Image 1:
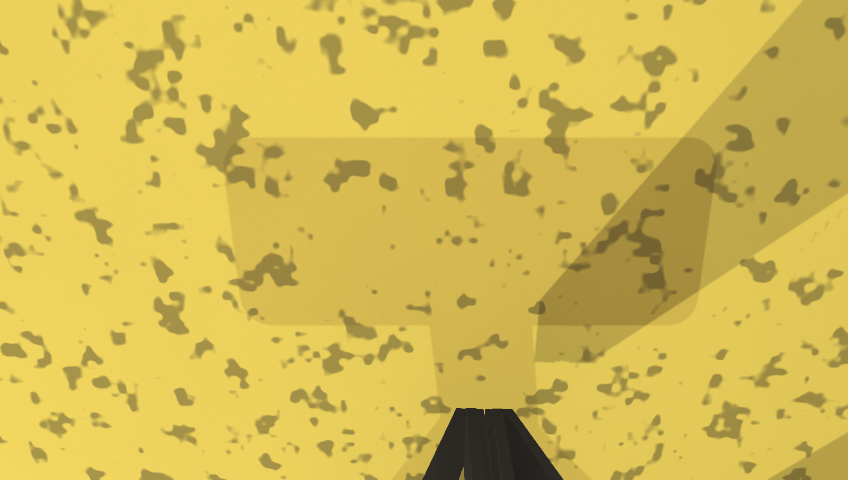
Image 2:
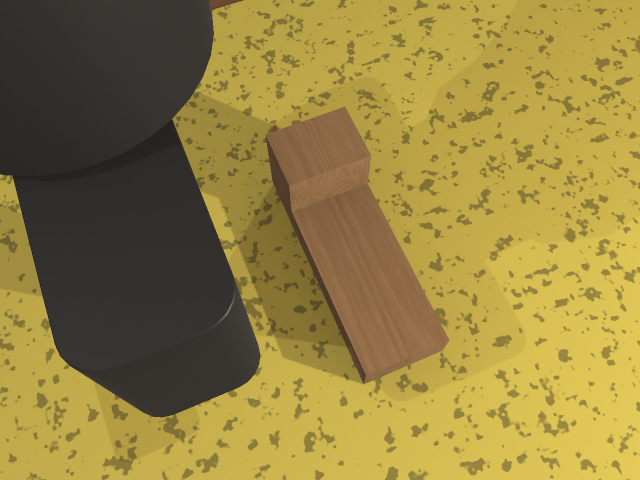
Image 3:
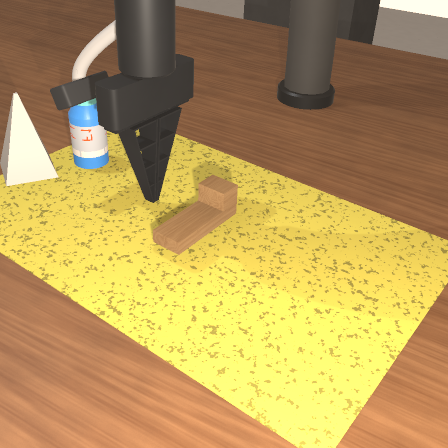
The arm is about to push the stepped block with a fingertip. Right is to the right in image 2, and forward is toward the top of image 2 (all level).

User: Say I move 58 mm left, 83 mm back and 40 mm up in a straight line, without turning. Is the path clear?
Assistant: Yes.
